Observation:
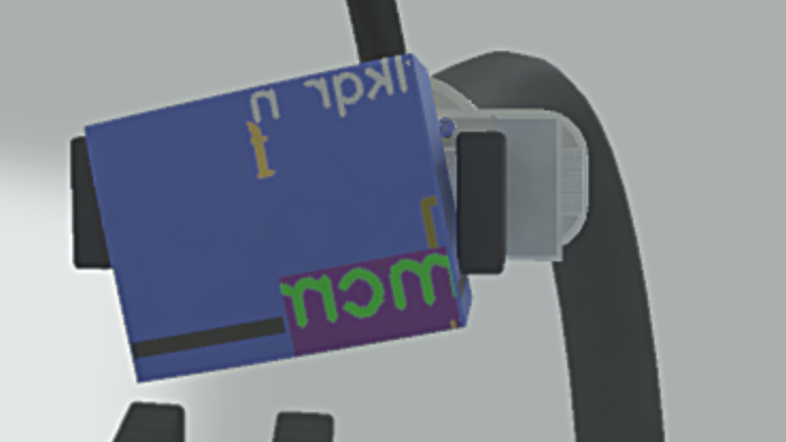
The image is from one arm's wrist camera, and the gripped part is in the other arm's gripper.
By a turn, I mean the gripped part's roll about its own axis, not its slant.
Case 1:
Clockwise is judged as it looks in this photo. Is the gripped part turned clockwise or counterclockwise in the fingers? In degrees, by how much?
counterclockwise, 11.1°
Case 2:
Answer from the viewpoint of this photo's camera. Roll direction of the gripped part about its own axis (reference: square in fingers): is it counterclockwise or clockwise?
counterclockwise
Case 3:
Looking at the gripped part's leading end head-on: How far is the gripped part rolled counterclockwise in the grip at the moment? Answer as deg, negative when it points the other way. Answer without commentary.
+11.1
